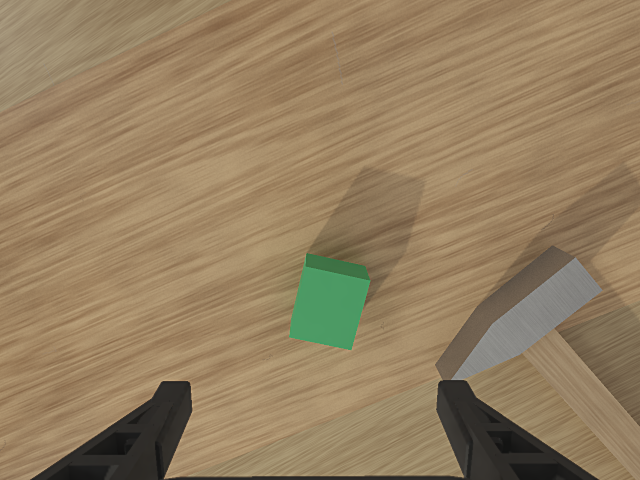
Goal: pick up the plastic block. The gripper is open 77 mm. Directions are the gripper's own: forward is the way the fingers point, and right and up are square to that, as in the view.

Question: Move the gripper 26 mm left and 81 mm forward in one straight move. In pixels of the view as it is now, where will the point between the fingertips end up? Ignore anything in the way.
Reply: (261, 300)

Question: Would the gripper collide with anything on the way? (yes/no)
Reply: no

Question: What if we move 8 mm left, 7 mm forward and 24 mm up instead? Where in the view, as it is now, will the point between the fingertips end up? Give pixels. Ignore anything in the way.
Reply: (289, 316)

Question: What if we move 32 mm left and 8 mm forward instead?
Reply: (218, 383)

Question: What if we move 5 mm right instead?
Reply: (330, 396)

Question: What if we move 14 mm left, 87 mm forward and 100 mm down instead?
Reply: (288, 469)

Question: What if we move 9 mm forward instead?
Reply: (314, 381)

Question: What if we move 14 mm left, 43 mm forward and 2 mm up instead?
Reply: (280, 331)

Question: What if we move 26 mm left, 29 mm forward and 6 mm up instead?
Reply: (244, 337)
